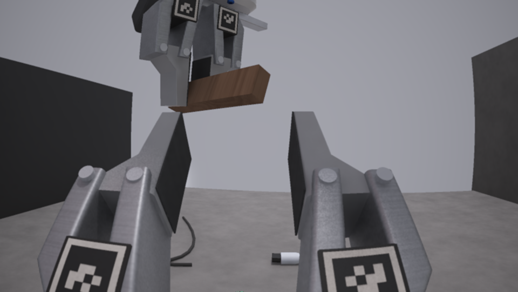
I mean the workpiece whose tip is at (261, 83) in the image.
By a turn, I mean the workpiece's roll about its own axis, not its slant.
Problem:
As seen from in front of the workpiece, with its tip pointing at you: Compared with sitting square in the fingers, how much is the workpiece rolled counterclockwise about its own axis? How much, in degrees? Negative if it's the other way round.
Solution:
-21
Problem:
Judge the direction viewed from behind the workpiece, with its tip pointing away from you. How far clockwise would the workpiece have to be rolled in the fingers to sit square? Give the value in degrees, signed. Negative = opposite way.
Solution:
+21
